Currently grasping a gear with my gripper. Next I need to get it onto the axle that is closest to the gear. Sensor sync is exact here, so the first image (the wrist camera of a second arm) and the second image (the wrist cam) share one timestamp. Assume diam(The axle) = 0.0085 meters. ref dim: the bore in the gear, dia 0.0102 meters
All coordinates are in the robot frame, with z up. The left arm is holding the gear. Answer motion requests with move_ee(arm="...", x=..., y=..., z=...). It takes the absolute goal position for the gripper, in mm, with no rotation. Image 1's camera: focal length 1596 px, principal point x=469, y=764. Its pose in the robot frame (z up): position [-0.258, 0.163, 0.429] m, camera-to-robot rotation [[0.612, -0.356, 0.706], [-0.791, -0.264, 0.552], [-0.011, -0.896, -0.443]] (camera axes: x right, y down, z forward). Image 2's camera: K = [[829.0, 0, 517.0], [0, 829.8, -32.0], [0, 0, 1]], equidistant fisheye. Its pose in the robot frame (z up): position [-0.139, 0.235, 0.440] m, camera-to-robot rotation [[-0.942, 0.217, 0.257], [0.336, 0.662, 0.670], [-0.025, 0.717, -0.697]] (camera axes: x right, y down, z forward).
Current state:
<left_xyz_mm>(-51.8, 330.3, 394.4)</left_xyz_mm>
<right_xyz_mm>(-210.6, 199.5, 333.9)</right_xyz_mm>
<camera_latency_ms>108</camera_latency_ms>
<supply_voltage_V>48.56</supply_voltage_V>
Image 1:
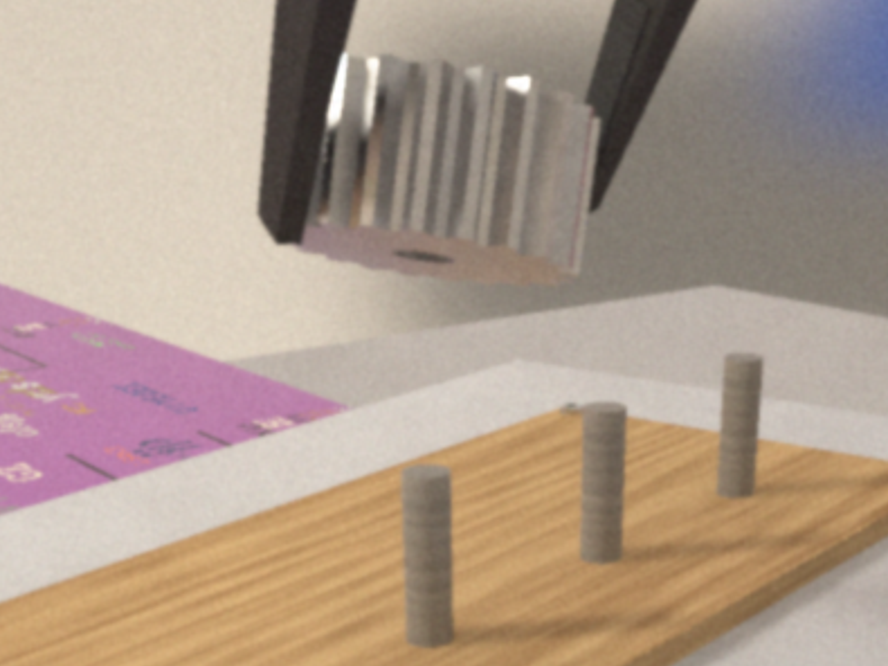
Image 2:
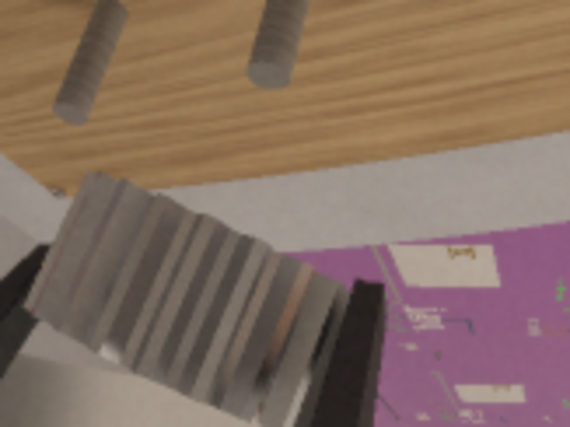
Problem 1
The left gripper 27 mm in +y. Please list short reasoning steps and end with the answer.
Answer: Now at (-51.8, 330.3, 394.4)
Move by (0.0, 27.0, 0.0)
x: -51.8 + 0.0 = -51.8
y: 330.3 + 27.0 = 357.3
z: 394.4 + 0.0 = 394.4
Answer: move_ee(arm="left", x=-51.8, y=357.3, z=394.4)

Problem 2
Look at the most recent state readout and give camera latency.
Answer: 108 ms
